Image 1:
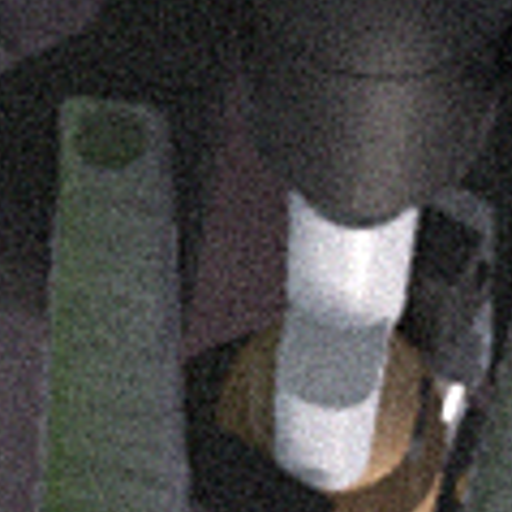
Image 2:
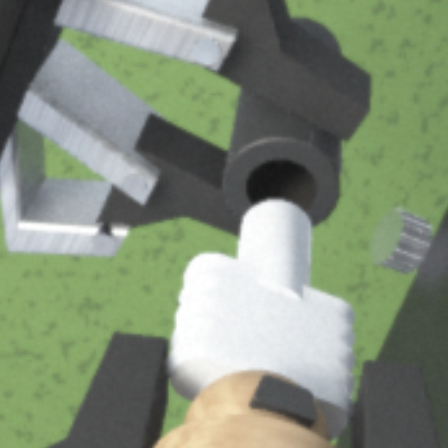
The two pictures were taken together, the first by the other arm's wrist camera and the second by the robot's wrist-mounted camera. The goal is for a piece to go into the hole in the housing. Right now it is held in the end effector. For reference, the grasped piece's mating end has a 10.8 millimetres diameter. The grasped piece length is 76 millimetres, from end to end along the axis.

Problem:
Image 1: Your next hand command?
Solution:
It's lined up and straight, so slide it straight in.
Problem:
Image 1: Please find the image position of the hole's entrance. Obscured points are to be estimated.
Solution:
(364, 103)
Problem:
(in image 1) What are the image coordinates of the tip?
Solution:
(356, 173)
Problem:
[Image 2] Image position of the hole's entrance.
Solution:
(281, 189)
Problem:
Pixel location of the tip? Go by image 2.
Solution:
(277, 227)
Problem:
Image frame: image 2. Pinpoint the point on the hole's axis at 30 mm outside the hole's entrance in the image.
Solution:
(268, 311)
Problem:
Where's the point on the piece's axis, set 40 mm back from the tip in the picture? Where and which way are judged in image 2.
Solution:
(256, 424)
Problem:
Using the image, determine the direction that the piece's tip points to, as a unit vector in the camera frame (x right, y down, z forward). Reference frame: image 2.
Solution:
[0.14, -0.62, 0.78]
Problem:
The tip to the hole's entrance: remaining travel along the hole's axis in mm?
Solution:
10 mm
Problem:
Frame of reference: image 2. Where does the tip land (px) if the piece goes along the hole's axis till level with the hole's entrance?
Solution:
(281, 189)
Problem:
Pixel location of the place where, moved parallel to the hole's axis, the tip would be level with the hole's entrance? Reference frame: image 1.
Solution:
(363, 103)
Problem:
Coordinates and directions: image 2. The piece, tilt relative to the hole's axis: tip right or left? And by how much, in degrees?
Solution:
0 deg
